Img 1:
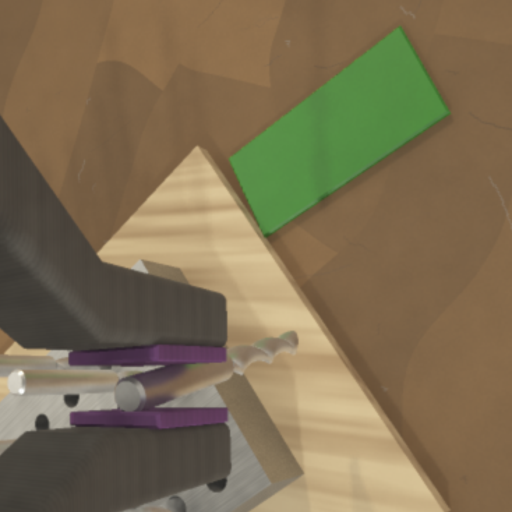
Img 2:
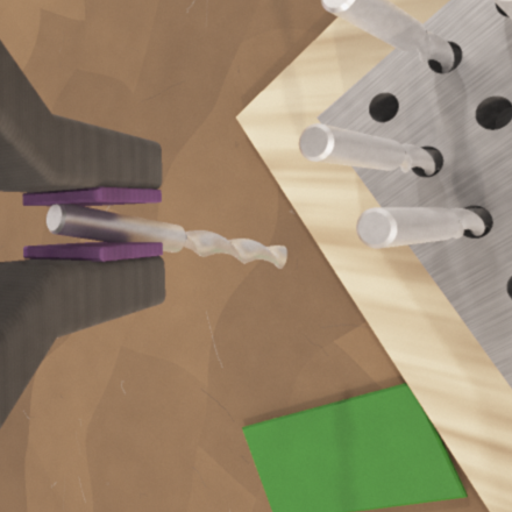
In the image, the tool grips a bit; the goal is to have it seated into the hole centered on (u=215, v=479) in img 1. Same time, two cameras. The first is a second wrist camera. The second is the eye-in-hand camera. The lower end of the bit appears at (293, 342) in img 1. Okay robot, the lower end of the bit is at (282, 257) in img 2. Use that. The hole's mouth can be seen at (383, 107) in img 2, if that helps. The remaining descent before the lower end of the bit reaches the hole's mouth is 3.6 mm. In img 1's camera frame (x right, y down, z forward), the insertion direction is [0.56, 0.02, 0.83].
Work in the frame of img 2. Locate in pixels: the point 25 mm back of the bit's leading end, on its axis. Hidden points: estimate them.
(220, 246)

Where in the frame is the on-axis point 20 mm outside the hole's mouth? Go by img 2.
(347, 95)

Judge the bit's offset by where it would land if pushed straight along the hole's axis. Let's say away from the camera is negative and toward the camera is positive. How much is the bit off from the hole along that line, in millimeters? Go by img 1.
+29.6 mm

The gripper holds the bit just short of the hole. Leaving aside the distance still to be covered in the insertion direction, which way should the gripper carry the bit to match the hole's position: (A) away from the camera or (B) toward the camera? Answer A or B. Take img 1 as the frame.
A

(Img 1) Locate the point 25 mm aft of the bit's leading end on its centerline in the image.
(251, 356)

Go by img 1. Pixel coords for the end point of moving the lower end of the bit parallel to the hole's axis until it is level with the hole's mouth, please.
(299, 343)

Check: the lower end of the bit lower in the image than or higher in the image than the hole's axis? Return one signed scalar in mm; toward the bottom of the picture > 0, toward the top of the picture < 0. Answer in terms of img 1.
-33.4

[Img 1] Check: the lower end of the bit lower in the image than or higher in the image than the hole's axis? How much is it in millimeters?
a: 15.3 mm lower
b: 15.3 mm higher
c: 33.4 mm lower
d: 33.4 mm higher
d

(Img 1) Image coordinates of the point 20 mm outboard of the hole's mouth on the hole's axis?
(172, 490)

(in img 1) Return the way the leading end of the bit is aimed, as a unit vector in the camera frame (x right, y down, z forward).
[0.48, -0.14, 0.87]

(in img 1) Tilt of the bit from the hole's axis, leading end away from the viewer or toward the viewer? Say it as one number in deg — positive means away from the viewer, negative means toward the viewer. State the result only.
4

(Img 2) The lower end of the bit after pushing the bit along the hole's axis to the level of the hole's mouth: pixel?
(289, 256)

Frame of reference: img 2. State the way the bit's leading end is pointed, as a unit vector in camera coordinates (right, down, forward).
[0.74, 0.17, 0.65]

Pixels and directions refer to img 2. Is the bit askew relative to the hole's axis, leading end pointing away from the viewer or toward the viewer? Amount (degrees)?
6° toward
